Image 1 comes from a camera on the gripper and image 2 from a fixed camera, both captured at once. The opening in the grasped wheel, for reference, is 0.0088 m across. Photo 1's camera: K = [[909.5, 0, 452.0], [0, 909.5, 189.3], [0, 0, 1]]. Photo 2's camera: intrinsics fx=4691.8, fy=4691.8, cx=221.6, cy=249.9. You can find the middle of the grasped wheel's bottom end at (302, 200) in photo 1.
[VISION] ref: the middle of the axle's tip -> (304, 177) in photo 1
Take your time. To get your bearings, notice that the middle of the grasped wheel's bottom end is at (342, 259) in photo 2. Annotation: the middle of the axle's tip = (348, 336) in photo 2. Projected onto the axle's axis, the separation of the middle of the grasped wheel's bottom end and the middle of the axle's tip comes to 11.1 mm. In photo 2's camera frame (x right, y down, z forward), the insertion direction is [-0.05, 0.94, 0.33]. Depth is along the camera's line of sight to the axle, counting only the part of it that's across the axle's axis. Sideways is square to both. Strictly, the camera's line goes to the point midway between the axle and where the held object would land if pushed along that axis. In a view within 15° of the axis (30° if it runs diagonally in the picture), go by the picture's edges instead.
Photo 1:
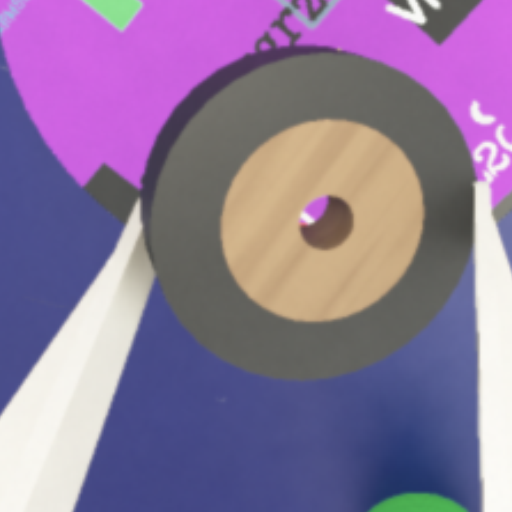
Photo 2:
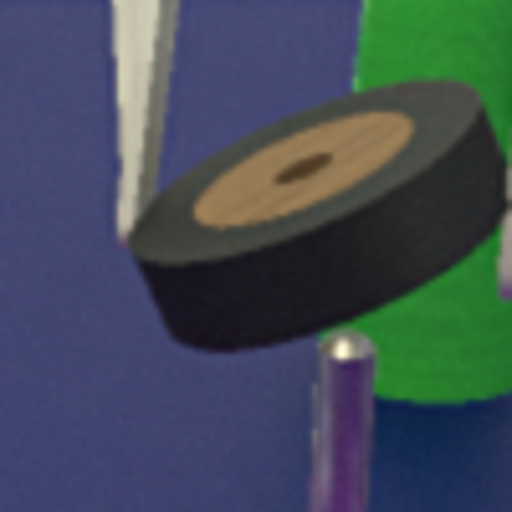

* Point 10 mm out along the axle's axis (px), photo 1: (295, 198)
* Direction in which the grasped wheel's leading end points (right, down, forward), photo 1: [-0.41, -0.23, 0.88]
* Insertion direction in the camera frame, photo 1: [0.00, -0.38, 0.93]
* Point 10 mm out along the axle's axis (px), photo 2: (352, 268)
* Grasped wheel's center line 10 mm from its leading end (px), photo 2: (315, 196)
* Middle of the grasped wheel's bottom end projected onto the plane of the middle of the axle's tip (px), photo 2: (338, 335)
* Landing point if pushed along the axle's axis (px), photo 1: (311, 176)
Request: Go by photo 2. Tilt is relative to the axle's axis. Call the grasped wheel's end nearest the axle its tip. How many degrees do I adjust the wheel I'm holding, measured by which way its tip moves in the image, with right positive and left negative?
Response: -25°
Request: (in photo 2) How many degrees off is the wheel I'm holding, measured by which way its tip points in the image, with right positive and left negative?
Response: 25°
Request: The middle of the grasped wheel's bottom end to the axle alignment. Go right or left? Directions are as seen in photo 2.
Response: Right
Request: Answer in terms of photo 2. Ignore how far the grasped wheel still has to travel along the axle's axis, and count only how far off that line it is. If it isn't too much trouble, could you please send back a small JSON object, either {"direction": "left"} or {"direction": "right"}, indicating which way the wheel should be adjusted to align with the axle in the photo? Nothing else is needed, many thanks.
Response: {"direction": "right"}
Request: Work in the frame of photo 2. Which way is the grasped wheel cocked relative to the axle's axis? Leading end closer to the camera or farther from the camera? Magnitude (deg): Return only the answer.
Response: 1° farther
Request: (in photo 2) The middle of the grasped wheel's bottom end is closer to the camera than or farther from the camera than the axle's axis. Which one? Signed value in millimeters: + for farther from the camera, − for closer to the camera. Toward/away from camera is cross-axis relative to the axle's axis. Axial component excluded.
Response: 0.2
